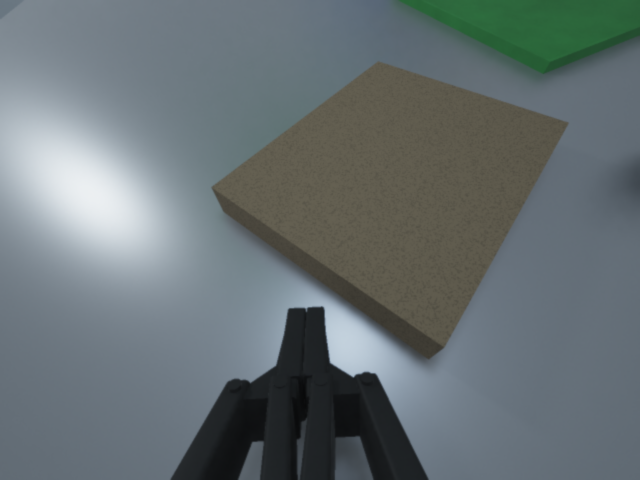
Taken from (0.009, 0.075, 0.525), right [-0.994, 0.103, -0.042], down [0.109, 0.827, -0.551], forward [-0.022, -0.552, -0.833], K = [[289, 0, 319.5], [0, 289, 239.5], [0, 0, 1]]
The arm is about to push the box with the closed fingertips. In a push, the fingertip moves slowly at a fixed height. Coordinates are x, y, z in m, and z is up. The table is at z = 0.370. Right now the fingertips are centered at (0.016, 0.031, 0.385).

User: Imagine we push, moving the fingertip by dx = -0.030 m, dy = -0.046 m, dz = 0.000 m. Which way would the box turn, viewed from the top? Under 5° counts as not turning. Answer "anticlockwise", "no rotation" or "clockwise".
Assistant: no rotation

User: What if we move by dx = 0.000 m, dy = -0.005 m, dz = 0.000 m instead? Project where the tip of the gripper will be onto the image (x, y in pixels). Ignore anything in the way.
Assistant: (306, 315)

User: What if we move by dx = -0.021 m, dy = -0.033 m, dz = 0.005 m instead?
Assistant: (341, 258)
